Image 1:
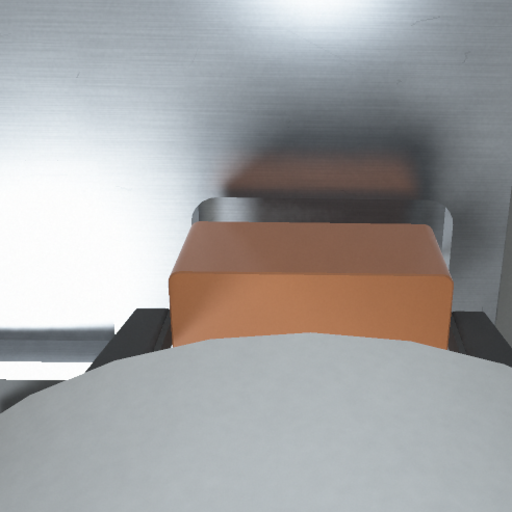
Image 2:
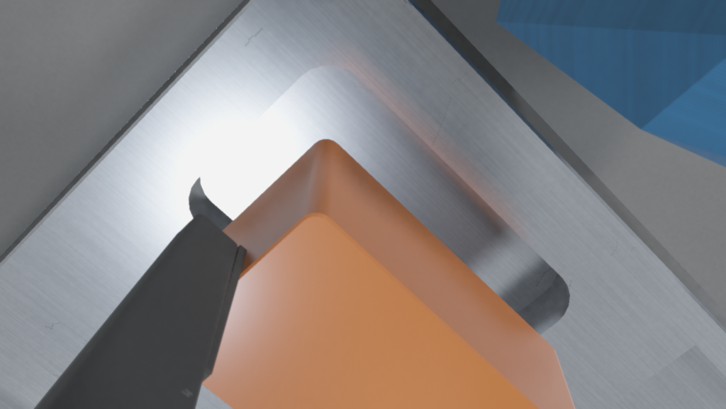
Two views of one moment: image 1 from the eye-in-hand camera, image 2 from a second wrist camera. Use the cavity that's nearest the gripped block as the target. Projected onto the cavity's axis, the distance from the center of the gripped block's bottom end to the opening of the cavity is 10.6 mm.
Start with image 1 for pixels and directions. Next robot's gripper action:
It's lined up and straight, so slide it straight in.
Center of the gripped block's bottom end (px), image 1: (311, 281)
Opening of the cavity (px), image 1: (321, 270)
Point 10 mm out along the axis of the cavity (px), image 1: (322, 290)
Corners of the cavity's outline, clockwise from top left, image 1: (189, 196), (455, 200), (442, 338), (197, 335)
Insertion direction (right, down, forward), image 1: [-0.01, -0.38, 0.92]
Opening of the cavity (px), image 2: (383, 253)
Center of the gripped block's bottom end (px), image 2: (383, 306)
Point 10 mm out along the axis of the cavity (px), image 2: (384, 284)
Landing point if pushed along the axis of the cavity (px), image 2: (382, 271)
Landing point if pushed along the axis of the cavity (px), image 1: (311, 260)
